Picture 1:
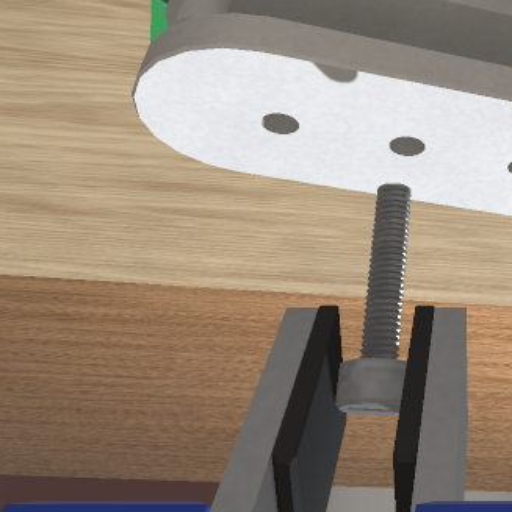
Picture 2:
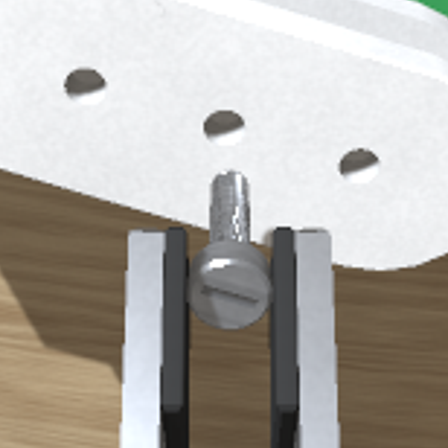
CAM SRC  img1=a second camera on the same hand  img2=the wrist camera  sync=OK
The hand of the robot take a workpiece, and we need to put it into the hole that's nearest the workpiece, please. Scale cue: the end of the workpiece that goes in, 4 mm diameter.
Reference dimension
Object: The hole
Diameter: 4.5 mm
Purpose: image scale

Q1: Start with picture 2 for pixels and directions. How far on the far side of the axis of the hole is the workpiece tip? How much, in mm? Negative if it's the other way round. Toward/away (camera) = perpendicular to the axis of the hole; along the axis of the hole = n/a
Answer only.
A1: 2.7
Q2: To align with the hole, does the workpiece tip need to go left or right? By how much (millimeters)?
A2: Left, 0.6 mm
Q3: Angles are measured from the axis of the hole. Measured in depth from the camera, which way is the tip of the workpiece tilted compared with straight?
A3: Away from the camera
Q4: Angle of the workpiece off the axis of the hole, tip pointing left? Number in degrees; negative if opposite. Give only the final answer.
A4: 0
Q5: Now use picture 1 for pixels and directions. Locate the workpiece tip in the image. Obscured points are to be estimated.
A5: (394, 189)
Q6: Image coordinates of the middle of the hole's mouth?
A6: (407, 146)
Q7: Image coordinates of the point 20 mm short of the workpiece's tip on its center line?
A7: (376, 385)
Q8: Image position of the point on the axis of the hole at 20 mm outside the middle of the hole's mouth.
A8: (390, 312)
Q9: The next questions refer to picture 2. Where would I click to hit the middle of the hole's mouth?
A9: (224, 127)
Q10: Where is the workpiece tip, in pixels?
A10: (229, 186)
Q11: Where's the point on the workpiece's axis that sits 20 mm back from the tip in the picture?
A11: (229, 285)
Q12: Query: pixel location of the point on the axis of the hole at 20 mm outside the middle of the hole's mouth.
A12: (223, 236)
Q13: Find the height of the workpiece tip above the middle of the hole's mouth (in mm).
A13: 7.3 mm
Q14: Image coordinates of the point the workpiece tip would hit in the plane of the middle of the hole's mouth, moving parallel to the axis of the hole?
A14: (229, 149)
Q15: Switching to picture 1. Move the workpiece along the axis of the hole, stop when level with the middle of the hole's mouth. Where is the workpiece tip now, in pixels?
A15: (400, 134)
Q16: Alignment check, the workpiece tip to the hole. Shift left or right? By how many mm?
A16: Right, 1.0 mm
